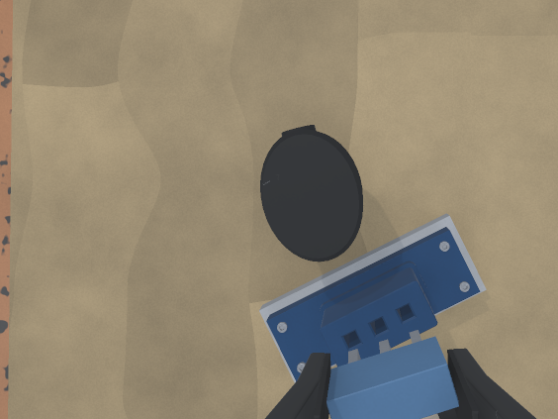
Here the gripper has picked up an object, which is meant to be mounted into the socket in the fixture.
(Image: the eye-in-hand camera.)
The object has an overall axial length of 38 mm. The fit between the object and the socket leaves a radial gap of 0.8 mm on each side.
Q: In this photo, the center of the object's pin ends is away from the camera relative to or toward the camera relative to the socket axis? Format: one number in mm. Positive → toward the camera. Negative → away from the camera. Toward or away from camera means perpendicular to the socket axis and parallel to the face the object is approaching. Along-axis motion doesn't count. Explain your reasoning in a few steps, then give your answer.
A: Leading end at [384, 345], socket at [378, 326]
Gap along the axis ≈ 10.0 mm
Pushed straight in, it lands at [383, 333]
Its miss has a component of 7.3 px away from the camera
Scale that way ≈ 2.5 px/mm
Offset = 7.3 / 2.5 = 2.9 mm
So: -2.9
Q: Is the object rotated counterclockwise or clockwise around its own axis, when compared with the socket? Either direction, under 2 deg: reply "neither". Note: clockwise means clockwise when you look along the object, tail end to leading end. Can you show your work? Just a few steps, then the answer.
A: Across its leading end, its midline runs from [349, 356] to [419, 334]
Matched to the socket, that would run from [352, 361] to [417, 328]
So it's rolled about 9° clockwise
So: clockwise
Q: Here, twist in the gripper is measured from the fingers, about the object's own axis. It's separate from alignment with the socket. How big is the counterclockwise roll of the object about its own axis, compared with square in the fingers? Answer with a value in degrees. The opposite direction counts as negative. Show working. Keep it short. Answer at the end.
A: Across its leading end, its midline runs from [349, 356] to [419, 334]
Square in the fingers, that would run from [348, 346] to [421, 343]
So it's rolled about 15° counterclockwise
So: 15
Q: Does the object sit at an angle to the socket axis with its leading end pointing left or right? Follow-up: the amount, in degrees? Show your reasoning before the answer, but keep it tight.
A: Leading end at [384, 345]
30 mm back along its center line: [390, 388]
If it were straight, that would be at [390, 389]
The difference has a component of 0.9 px right
At about 3.23 px/mm, that's 0.9 / 3.23 = 0.3 mm
Its tail end leans asin(0.3 / 30) = 1° that way, so its leading end points left
So: left, 1 deg
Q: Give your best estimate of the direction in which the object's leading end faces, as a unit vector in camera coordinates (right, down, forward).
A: [-0.01, 0.01, 1.00]
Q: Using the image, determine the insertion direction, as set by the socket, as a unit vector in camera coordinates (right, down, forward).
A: [0.00, 0.01, 1.00]
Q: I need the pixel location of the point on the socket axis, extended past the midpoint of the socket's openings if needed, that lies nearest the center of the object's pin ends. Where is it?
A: [379, 337]
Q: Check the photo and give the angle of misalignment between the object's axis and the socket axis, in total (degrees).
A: 1 deg
